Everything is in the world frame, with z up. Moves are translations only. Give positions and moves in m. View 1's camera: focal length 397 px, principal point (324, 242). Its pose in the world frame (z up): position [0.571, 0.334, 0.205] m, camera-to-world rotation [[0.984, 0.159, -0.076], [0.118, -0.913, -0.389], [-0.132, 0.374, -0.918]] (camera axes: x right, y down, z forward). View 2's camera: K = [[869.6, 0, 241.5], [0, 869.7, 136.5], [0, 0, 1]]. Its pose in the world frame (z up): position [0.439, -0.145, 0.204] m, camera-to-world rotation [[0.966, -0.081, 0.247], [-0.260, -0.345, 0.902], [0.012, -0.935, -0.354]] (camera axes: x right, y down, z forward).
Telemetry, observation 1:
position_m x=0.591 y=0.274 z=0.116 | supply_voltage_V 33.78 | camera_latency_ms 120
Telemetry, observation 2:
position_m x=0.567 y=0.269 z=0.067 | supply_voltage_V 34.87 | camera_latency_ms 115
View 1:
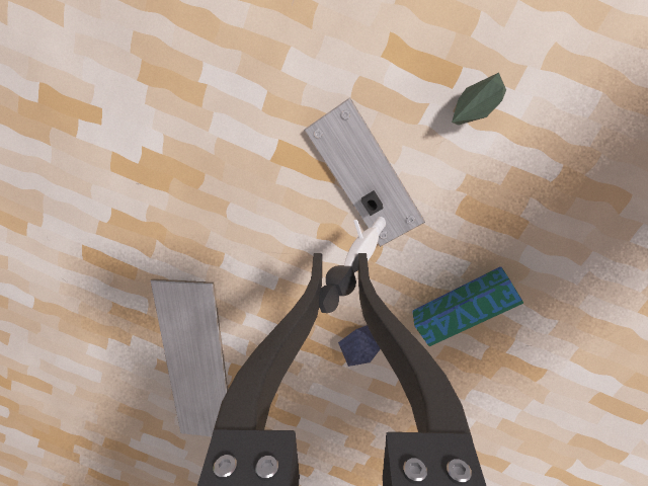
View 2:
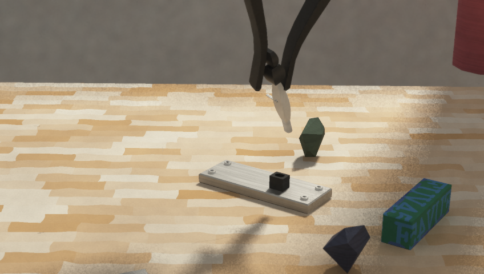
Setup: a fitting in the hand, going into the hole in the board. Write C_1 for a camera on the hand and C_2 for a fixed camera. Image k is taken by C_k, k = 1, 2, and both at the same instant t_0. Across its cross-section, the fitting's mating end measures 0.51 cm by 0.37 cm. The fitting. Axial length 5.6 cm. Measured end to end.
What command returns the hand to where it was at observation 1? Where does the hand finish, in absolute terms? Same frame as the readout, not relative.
x=0.591 y=0.274 z=0.116
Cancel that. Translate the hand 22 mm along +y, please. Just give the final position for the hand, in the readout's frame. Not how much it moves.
x=0.567 y=0.291 z=0.067
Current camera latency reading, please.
115 ms
